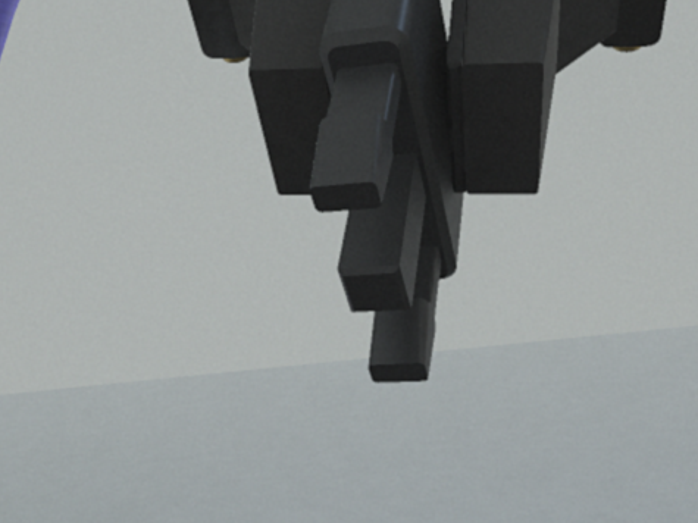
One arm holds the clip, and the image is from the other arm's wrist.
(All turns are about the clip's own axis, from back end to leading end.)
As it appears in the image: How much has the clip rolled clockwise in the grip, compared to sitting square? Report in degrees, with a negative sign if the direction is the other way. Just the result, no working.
-7
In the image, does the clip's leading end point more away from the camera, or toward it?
toward
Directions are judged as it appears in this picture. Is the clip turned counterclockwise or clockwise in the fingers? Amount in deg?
counterclockwise, 7°
